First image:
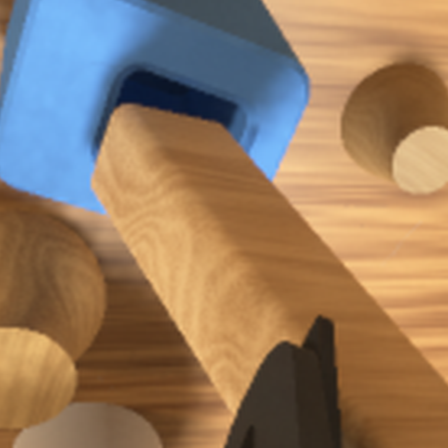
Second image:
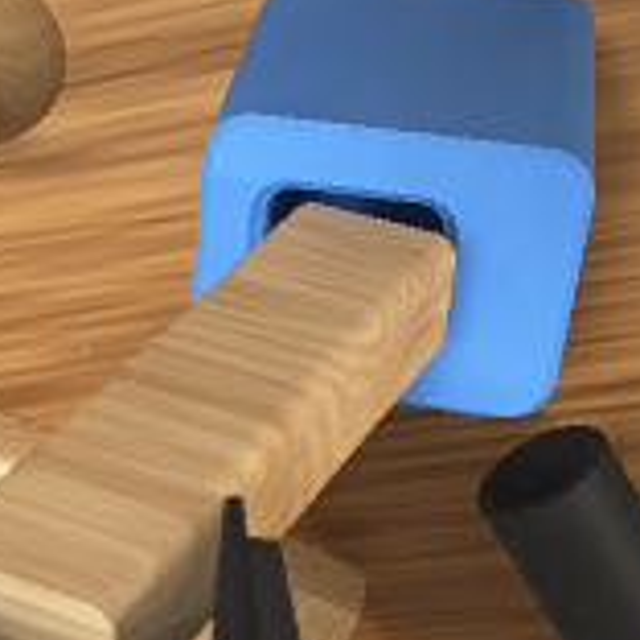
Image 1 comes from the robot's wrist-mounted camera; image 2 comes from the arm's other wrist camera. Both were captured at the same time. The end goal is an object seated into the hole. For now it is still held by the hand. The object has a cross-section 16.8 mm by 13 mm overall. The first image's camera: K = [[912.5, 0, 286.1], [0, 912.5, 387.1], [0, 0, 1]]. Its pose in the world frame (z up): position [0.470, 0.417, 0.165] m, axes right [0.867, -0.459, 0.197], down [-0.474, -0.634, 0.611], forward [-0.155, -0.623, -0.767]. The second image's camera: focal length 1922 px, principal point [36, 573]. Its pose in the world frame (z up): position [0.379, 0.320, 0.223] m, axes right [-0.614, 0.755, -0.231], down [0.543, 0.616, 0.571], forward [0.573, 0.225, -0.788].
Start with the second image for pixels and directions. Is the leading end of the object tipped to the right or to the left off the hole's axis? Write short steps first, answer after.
Leading end at [367, 279]
50 mm back along its center line: [125, 531]
If it were straight, that would be at [305, 574]
The difference has a component of 187.1 px to the left
At about 12.87 px/mm, that's 187.1 / 12.87 = 14.5 mm
Its rear end leans asin(14.5 / 50) = 17° that way, so its leading end points to the right
Answer: right
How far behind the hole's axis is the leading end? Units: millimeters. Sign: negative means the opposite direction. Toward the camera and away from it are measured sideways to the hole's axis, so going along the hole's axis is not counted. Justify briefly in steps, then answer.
The second image: leading end at [367, 279], hole at [347, 266]
The first image: leading end at [159, 158], hole at [176, 138]
Let g be the gap along the axis, d the offset away from the second image's camera, and s the offset to the right in the second image
s ≈ 2.2 mm
In the second image it looks 0.8 mm out along the axis: 0.45 g + 0.89 d - 0.01 s = 0.8
In the first image it looks 2.0 mm out along the axis: 0.4 g - 0.72 d - 0.57 s = 2.0
Solving: g = 5.1 mm, d = -1.7 mm
Answer: -1.7
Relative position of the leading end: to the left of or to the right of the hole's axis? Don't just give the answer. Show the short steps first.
Leading end at [367, 279], hole at [347, 266]
Gap along the axis ≈ 5.1 mm
Pushed straight in, it lands at [372, 255]
Its miss has a component of 22.5 px to the right
Scale that way ≈ 10.11 px/mm
Offset = 22.5 / 10.11 = 2.2 mm
Answer: right
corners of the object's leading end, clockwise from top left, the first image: [115, 100], [231, 125], [197, 210], [85, 193]
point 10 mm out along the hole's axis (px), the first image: [184, 170]
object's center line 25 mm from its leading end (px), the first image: [239, 265]
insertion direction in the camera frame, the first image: [-0.20, -0.61, 0.77]
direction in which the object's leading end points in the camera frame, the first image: [-0.45, -0.64, 0.62]
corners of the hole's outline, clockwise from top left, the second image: [265, 190], [447, 212], [426, 339], [253, 316]
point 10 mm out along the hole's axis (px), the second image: [336, 312]
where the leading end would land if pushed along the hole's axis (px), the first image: [156, 143]
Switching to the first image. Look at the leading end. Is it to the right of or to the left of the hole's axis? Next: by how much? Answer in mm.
left, 2.8 mm
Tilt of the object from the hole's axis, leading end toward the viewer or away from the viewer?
toward
